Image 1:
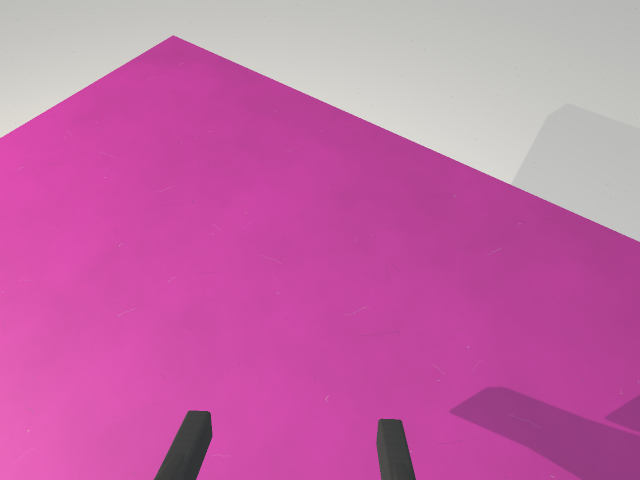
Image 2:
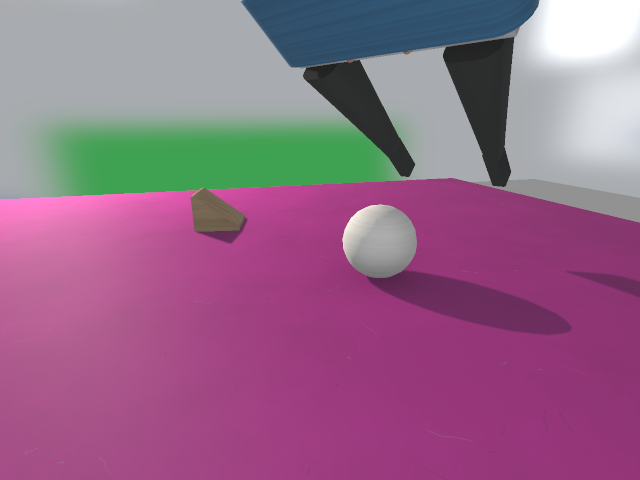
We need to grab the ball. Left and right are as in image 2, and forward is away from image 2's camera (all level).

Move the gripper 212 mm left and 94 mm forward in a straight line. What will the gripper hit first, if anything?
Nothing
